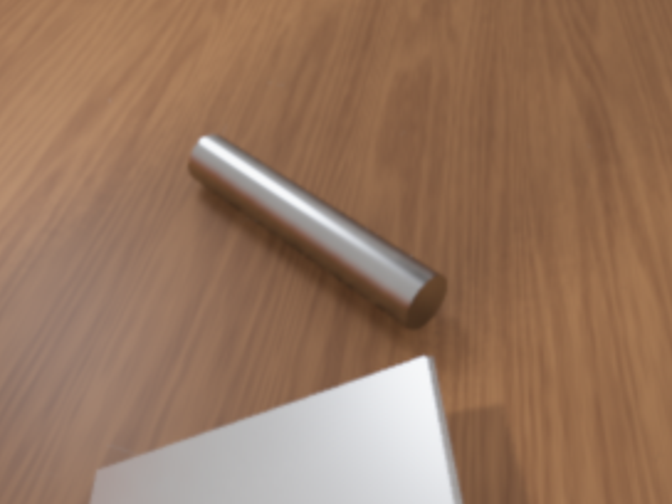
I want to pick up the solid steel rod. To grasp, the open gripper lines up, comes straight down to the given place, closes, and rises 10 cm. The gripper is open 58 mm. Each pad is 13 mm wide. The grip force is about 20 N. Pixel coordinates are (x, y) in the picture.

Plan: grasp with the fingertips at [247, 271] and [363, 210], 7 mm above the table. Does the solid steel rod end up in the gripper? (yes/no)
yes
